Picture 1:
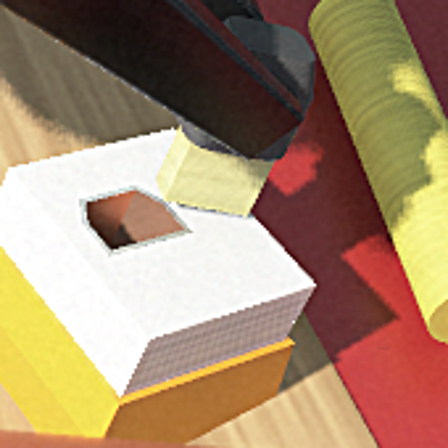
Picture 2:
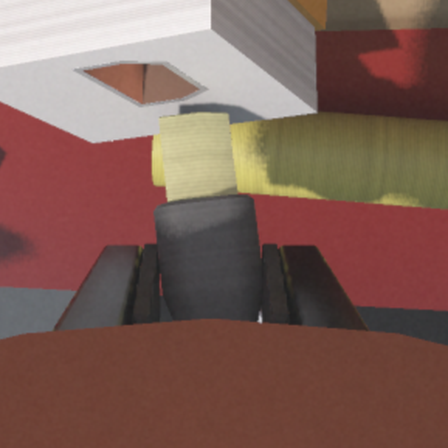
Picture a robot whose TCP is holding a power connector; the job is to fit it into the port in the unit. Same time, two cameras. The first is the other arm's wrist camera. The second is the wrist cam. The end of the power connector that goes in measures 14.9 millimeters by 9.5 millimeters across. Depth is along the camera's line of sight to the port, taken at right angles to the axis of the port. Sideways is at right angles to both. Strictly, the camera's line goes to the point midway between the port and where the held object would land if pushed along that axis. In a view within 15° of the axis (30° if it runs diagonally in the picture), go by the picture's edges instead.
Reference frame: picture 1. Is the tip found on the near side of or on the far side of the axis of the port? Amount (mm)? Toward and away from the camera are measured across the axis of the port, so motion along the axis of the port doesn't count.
Far side, 11.2 mm
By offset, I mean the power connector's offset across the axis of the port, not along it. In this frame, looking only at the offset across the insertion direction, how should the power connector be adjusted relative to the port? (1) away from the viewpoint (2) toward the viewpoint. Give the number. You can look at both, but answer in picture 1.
2
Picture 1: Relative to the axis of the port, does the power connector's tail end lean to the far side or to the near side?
Far side
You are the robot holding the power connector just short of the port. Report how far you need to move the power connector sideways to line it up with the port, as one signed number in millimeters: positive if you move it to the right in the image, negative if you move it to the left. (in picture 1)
-7.9 mm
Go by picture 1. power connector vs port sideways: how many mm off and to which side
7.9 mm, right
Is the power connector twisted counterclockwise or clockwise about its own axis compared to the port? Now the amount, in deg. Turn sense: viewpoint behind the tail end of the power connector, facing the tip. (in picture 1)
Clockwise, 25.7 degrees
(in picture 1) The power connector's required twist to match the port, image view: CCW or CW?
CCW
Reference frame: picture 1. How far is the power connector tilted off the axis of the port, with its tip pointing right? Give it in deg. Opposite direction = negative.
0.0
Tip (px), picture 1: (197, 191)
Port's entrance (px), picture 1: (129, 217)
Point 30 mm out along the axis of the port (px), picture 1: (196, 72)
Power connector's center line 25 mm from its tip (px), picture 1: (259, 63)
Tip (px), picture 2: (193, 124)
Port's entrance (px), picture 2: (147, 82)
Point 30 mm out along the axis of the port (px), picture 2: (143, 314)
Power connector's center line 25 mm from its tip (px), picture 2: (214, 301)
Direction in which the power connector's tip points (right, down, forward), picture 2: [-0.12, -0.98, 0.19]
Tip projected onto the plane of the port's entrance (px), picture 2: (194, 110)
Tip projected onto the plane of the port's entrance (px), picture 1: (192, 200)
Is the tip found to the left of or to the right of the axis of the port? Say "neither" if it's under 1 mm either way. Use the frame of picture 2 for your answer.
Right
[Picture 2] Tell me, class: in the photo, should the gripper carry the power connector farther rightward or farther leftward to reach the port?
It should carry it farther leftward.
